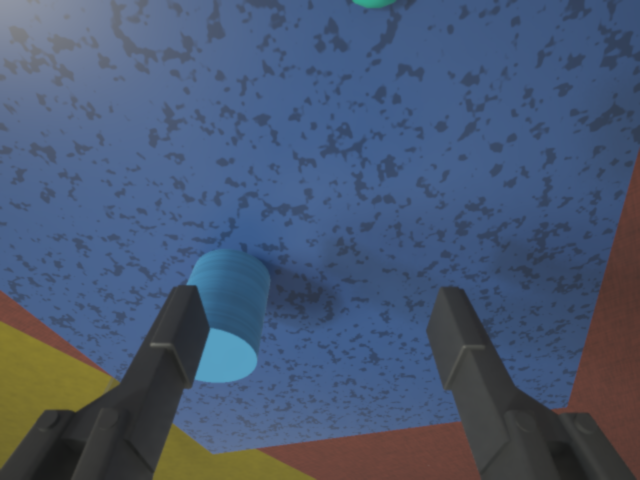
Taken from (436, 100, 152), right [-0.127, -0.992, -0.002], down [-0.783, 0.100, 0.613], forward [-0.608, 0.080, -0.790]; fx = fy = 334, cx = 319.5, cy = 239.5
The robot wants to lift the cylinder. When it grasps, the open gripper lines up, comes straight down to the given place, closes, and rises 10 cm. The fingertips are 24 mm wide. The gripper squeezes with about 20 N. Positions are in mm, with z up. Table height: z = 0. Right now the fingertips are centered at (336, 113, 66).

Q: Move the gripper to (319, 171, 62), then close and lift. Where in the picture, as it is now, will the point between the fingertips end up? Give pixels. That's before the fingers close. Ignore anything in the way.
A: (194, 337)

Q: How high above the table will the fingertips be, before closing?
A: 62 mm

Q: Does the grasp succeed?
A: No
